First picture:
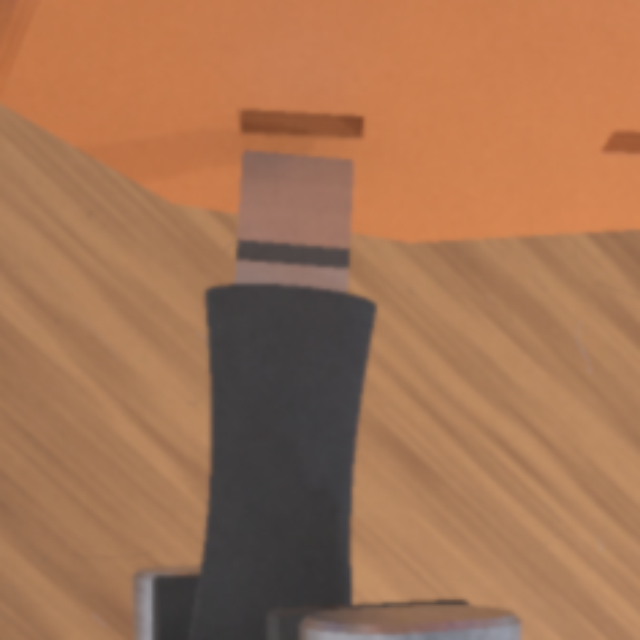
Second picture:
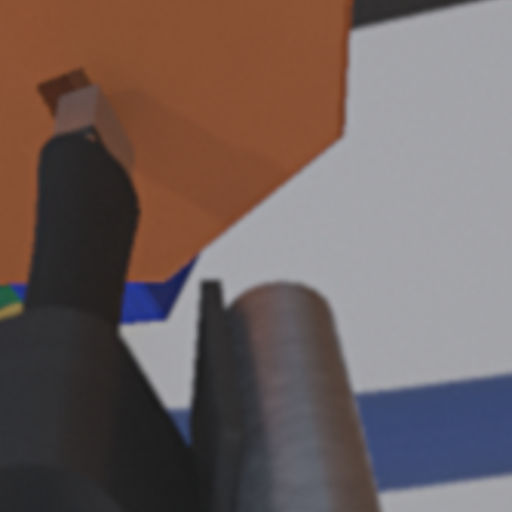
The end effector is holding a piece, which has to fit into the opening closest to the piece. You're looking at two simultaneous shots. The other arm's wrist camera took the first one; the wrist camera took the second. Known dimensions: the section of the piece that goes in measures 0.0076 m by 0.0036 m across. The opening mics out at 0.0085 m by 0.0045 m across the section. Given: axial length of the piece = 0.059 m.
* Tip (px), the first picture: (298, 164)
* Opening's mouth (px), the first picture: (300, 125)
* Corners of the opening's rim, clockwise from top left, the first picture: (235, 109), (363, 116), (361, 140), (240, 133)
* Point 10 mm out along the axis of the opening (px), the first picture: (296, 273)
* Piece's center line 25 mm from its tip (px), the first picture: (279, 521)
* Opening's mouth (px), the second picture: (80, 115)
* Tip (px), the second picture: (98, 122)
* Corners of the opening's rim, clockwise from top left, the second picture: (35, 86), (82, 67), (124, 143), (78, 160)
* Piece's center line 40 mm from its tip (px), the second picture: (51, 485)
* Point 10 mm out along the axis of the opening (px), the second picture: (74, 181)
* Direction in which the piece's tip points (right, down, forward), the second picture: [0.10, -0.67, 0.74]
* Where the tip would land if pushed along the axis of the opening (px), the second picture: (99, 109)
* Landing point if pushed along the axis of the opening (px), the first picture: (299, 134)
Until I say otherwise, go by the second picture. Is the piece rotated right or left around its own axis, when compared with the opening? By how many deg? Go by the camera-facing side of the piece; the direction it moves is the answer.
Right, 1°
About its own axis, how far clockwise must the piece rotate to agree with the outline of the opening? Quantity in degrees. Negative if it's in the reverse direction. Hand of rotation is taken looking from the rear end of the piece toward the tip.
-1
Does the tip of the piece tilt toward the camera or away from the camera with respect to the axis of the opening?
Toward
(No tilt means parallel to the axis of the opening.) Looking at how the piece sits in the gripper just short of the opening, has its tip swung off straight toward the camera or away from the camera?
Its tip has swung 3° toward the camera.
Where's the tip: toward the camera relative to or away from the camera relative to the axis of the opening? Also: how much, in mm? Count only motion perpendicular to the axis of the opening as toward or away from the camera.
Toward, 1 mm
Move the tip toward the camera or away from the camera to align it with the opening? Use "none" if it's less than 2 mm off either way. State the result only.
none
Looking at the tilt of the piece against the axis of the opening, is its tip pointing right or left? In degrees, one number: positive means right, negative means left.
2
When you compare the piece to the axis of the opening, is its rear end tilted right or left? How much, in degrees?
Left, 2°
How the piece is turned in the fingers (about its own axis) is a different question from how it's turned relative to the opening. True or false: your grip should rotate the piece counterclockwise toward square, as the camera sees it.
False
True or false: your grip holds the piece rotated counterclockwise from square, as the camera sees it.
True
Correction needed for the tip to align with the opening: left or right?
Left
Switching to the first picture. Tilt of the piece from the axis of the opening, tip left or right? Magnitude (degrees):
Right, 2°
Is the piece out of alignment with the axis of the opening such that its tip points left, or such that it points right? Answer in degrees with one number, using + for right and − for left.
2
